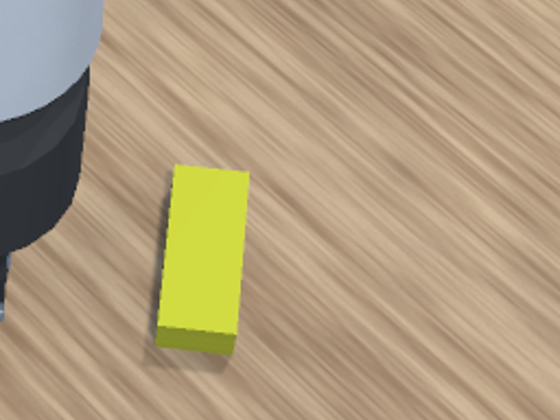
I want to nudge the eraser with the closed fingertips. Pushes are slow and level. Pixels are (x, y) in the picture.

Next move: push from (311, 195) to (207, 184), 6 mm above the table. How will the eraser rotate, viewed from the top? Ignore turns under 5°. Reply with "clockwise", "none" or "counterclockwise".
counterclockwise
